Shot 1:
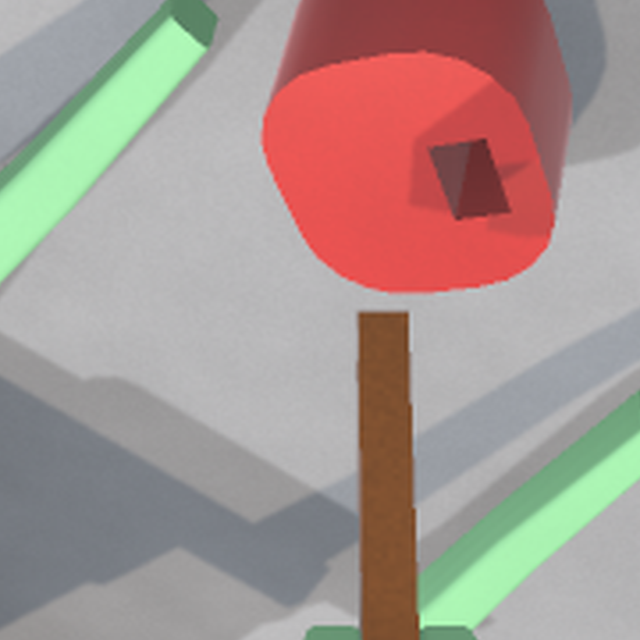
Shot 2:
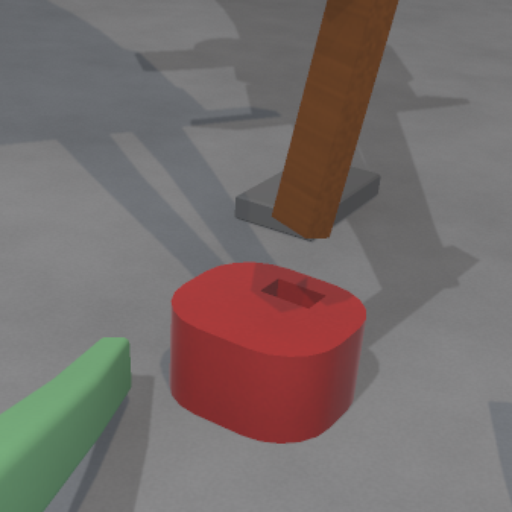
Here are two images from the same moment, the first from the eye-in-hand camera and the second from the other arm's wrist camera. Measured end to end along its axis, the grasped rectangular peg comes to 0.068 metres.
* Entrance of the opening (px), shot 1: (469, 180)
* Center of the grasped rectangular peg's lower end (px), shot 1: (381, 339)
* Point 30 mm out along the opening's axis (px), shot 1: (428, 383)
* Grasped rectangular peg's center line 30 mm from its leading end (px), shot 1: (387, 566)
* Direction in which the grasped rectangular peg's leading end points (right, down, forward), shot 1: [0.00, -0.88, 0.48]
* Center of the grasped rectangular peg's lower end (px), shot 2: (300, 227)
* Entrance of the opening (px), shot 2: (293, 293)
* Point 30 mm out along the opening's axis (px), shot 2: (308, 140)
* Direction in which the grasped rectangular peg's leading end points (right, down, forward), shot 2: [-0.25, 0.87, 0.43]
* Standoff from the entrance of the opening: 18.2 mm
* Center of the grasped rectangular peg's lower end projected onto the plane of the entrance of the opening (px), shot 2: (290, 319)
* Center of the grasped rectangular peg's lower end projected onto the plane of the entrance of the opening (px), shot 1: (408, 223)
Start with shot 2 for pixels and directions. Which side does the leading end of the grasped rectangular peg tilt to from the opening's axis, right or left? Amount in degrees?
Left, 9°
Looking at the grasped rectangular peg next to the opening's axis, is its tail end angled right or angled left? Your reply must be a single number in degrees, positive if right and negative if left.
9
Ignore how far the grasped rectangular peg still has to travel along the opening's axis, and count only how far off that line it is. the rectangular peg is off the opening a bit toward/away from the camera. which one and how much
toward, 10.2 mm
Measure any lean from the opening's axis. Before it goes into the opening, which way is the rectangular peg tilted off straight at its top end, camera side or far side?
Far side
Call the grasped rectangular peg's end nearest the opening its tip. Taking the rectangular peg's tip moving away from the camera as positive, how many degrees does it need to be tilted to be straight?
6°
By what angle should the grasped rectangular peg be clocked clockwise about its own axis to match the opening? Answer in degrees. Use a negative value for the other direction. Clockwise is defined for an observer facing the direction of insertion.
-21
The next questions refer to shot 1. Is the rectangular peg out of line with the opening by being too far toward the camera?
No
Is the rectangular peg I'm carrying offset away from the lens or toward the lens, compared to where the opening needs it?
It's offset away from the lens.
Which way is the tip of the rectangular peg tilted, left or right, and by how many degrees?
Left, 11 degrees
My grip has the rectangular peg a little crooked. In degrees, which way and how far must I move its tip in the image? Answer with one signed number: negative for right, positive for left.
-11°
